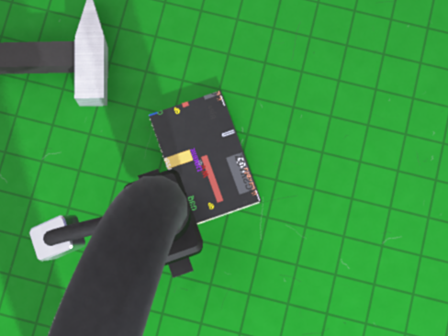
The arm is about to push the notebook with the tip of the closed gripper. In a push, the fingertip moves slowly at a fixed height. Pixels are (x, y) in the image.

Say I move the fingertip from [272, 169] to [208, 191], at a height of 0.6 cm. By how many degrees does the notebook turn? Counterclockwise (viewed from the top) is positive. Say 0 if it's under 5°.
-33

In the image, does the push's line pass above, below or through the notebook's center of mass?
Below it

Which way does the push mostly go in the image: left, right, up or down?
left
